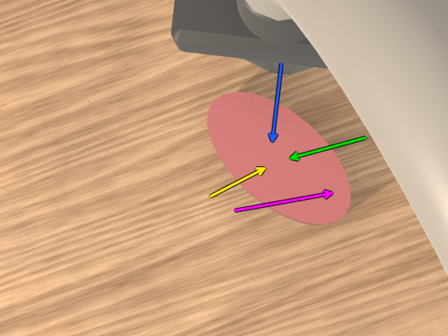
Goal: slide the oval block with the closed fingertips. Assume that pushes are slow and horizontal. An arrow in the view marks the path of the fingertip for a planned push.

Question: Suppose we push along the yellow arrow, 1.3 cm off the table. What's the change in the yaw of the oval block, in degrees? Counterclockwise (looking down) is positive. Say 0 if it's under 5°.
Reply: 0

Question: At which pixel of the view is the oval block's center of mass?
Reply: (278, 160)

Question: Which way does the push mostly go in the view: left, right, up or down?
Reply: right
